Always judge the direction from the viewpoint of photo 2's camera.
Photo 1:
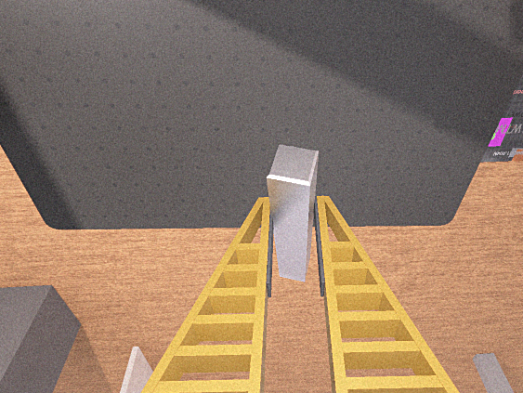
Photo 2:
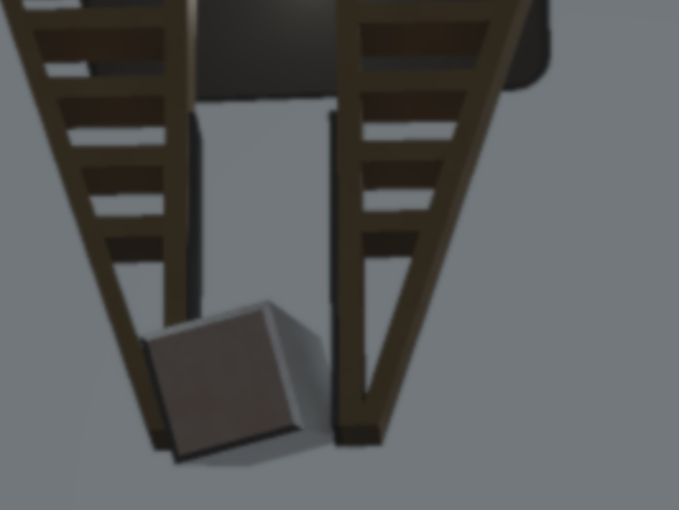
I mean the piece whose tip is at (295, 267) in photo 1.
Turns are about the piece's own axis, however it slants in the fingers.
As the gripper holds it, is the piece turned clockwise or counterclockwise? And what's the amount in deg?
counterclockwise, 14 deg
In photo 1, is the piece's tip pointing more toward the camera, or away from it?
away
